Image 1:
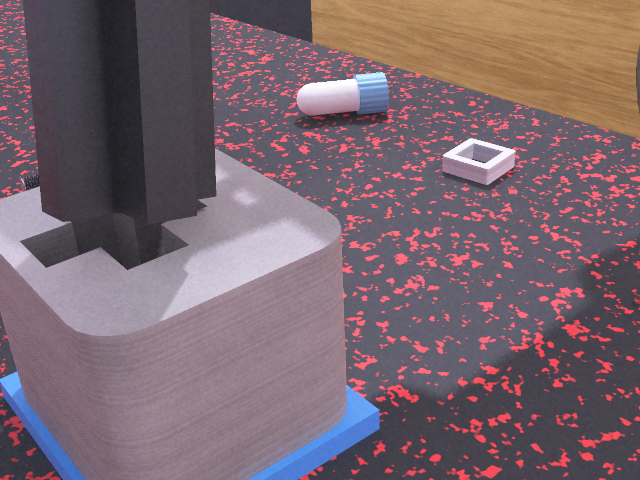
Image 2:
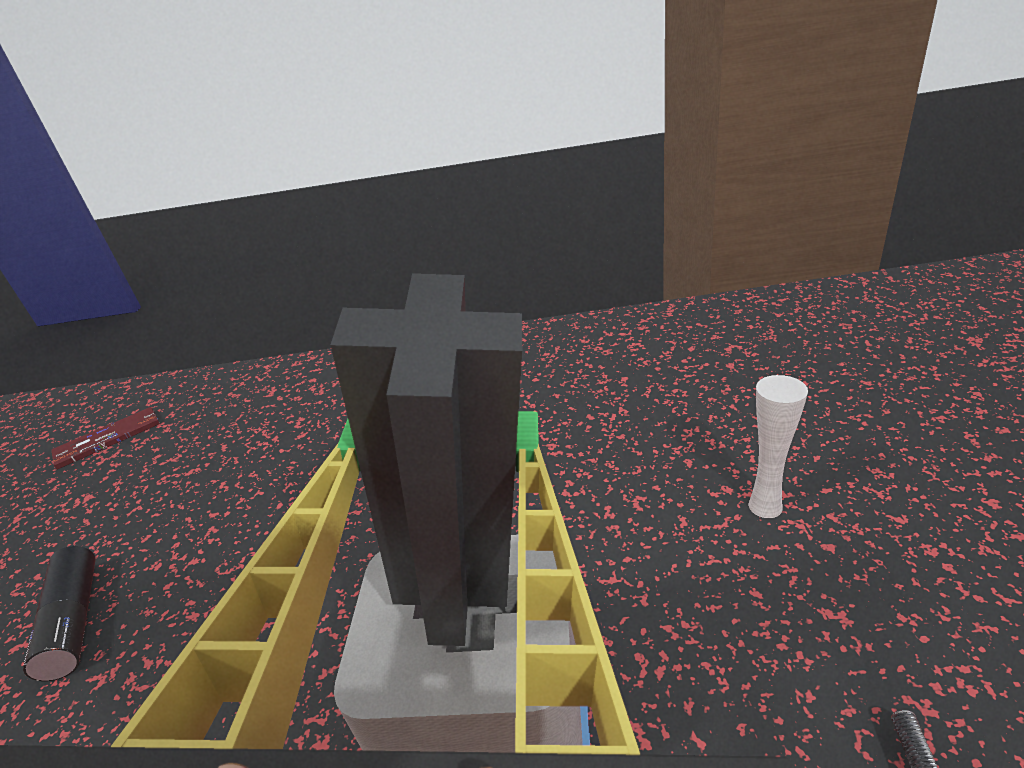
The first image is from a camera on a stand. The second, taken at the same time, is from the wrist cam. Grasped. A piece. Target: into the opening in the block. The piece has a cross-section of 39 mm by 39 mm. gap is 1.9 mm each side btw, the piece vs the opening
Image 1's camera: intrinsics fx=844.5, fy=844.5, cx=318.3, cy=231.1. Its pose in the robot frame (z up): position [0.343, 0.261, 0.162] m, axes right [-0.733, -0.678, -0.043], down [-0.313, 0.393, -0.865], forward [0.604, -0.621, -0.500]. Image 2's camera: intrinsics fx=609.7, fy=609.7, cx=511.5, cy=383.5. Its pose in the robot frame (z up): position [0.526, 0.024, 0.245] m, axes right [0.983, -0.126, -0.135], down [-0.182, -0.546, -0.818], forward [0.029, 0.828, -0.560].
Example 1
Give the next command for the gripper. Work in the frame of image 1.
Tilt the piece's top 6° left and 13° toward the camera, pivoting on its lower end. Move the piece 4.6 mm left and 5.6 mm away from the camera. Then slide it straight in.

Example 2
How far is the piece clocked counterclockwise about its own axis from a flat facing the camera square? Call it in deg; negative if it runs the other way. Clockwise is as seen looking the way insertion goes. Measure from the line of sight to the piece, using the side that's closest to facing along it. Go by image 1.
26

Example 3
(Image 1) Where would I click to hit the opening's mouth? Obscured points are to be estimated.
(116, 223)

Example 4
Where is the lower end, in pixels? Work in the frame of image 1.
(132, 203)

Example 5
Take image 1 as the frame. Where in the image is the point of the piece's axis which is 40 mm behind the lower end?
(121, 30)

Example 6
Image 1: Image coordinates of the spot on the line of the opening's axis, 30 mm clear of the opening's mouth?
(94, 108)

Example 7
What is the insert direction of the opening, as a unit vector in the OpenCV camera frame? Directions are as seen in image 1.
[0.04, 0.86, 0.50]

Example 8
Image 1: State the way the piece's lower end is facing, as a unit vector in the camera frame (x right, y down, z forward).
[0.00, 0.96, 0.27]

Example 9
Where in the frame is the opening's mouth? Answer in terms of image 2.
(474, 595)

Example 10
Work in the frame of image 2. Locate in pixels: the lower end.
(451, 589)

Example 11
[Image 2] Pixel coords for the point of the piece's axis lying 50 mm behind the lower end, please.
(444, 509)

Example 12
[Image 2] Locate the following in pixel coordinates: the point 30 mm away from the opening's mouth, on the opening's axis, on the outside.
(459, 539)

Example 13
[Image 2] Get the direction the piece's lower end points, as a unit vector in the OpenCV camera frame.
[-0.03, 0.70, 0.71]

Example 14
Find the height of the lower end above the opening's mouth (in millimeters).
7.4 mm

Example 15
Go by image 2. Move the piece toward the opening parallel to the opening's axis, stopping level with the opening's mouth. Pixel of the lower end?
(455, 602)

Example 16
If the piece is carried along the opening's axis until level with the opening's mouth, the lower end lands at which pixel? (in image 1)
(137, 230)
